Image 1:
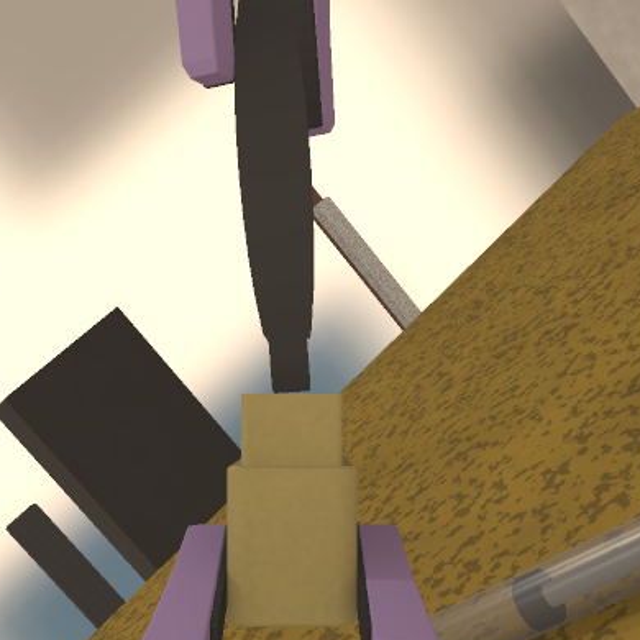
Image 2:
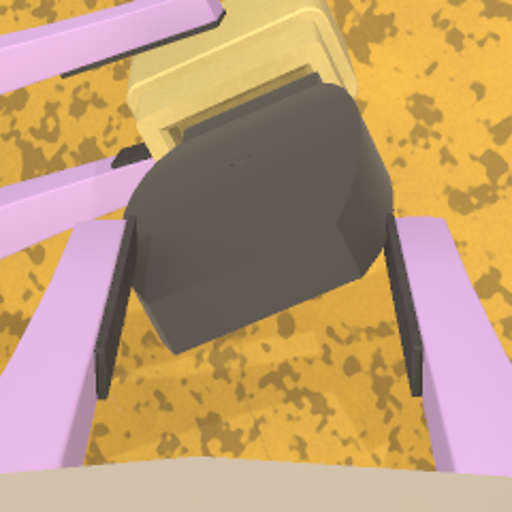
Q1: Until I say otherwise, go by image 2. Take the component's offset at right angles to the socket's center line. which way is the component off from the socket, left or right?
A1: right
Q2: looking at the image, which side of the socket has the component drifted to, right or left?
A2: right
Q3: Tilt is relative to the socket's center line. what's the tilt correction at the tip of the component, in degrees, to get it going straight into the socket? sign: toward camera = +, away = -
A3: +4°
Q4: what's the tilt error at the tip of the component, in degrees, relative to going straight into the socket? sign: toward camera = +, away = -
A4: -4°
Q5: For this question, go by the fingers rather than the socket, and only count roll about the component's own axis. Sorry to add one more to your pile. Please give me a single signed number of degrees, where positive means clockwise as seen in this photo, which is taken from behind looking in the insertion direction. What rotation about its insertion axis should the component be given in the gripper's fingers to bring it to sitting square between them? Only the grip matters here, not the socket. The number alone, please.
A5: 24
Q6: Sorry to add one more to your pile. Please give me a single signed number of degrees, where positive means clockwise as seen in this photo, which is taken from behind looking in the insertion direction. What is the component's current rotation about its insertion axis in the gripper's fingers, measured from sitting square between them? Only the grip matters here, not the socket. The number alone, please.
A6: -24
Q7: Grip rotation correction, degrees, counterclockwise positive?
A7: -24°
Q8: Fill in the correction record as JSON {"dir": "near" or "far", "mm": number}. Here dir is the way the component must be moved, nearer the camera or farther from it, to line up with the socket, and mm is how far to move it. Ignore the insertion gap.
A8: {"dir": "far", "mm": 0.7}
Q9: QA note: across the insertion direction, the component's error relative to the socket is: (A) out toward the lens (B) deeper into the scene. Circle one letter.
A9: A
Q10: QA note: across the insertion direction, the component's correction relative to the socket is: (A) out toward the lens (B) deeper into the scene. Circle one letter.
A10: B
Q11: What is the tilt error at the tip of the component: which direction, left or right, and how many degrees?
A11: Right, 3°
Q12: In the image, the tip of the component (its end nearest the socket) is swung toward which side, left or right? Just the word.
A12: right
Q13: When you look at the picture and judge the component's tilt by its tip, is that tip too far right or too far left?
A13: The tip is too far right.
